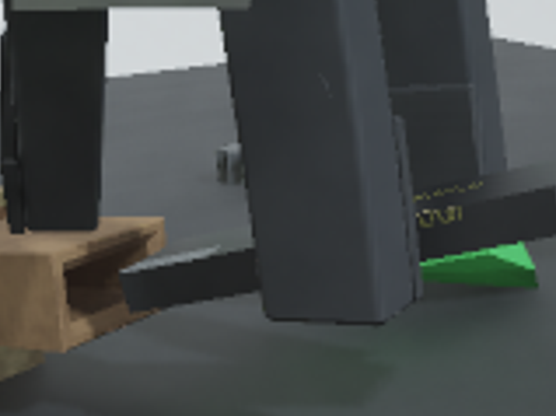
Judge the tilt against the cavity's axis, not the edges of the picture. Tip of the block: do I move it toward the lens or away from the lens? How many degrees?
Away from the lens, 5°

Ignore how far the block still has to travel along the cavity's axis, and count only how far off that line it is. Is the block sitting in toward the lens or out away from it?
in

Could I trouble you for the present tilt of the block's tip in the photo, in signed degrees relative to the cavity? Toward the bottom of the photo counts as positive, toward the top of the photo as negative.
+11°

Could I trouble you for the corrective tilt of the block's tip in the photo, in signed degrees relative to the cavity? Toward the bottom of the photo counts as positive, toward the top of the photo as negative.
-11°

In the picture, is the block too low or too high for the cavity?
It's too high in the picture.

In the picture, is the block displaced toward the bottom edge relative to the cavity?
No

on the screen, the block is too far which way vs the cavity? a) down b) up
b
